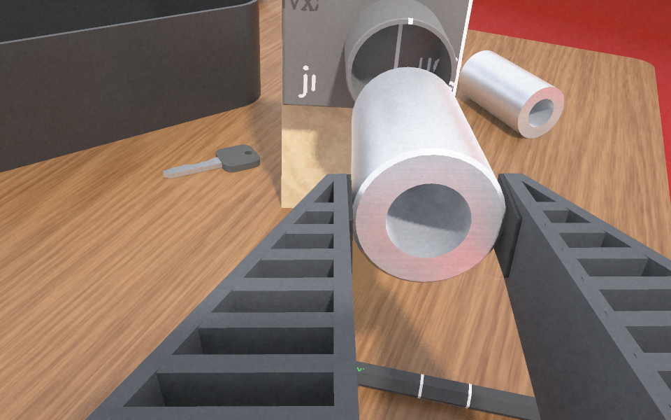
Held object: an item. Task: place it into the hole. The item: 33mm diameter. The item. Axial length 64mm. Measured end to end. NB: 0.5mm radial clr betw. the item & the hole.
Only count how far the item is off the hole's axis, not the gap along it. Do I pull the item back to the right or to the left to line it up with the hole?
right
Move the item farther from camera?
No
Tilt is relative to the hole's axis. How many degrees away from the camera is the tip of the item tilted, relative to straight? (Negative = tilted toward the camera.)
6.4°
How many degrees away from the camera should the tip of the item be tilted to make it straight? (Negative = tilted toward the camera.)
-6.4°
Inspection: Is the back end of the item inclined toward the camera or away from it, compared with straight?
The back end is inclined 6.4° toward the camera.
